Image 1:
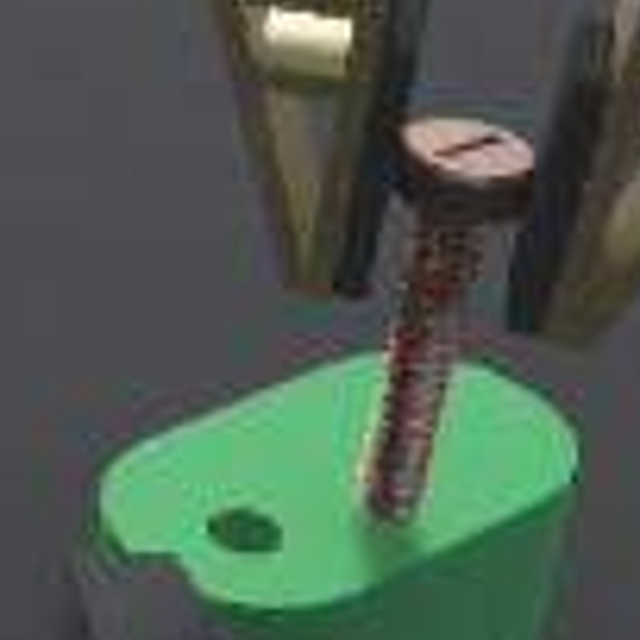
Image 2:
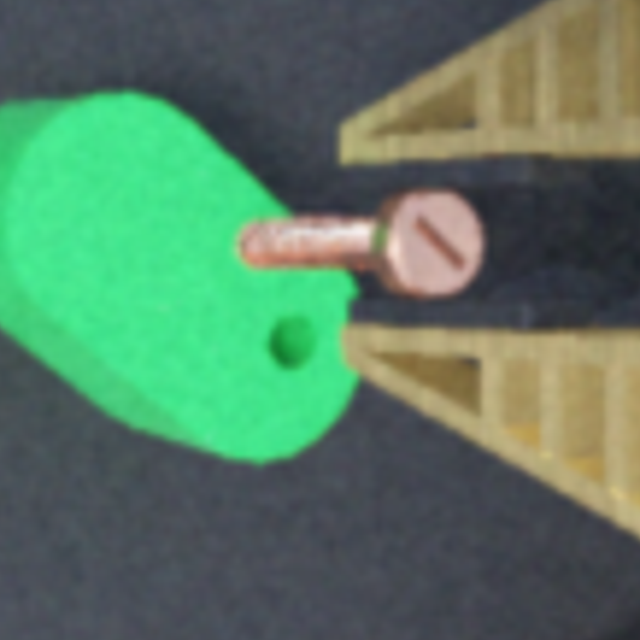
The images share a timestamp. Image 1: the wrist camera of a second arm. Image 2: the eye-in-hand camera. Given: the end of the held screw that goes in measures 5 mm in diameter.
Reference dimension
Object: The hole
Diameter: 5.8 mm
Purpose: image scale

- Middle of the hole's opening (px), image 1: [245, 531]
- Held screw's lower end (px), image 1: [386, 504]
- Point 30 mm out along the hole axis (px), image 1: [288, 185]
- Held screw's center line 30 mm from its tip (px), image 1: [465, 161]
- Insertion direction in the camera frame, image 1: [0.00, 0.89, 0.46]
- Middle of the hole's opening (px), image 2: [292, 342]
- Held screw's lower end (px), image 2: [256, 244]
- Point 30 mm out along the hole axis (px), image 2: [468, 373]
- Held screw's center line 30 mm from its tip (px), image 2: [432, 243]
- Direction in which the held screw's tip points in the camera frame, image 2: [-0.60, 0.05, 0.80]
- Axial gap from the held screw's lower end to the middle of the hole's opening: 0.0014 m
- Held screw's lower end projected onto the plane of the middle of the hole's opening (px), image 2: [250, 244]
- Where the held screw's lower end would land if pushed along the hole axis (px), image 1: [384, 518]
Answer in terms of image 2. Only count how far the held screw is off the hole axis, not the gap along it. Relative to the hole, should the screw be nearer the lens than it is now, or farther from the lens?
Farther
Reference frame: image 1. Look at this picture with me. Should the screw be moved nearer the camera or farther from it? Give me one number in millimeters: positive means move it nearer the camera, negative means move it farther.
+4.9 mm
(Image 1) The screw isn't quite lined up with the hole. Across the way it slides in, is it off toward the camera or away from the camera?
away
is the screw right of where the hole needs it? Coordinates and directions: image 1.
yes
